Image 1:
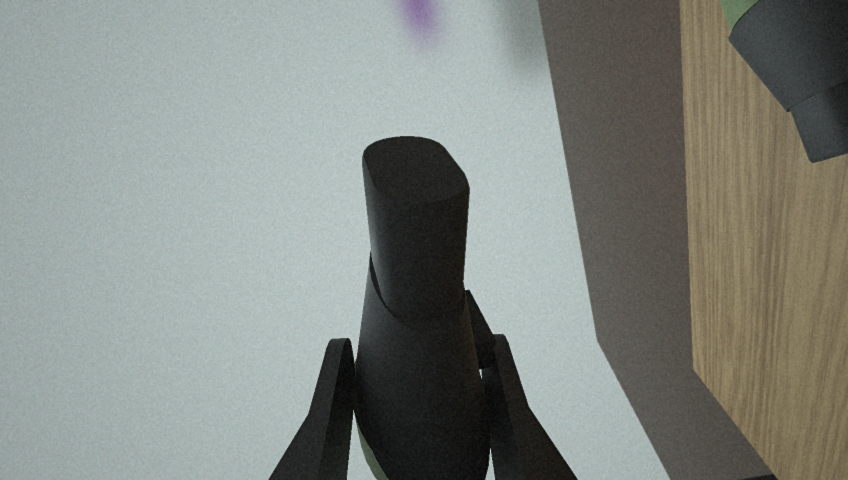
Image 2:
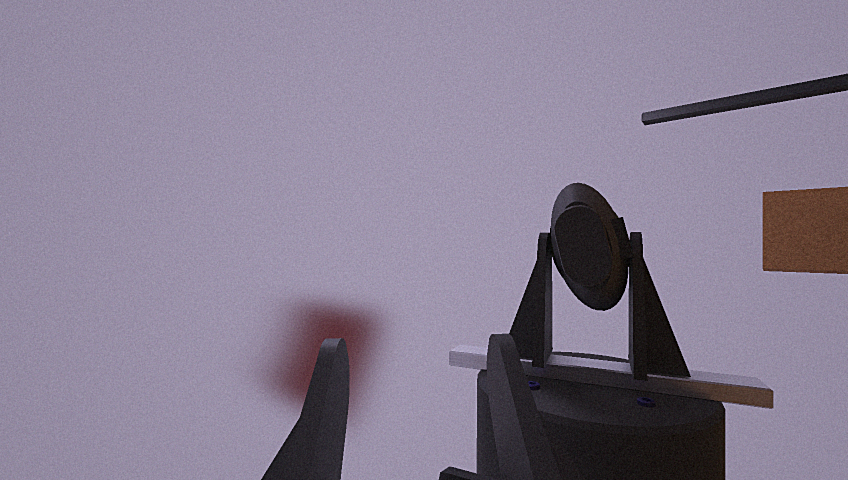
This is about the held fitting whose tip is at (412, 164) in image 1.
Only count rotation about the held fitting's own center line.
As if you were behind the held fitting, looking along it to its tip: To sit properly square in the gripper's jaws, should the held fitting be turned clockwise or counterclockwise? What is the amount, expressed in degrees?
13 degrees counterclockwise
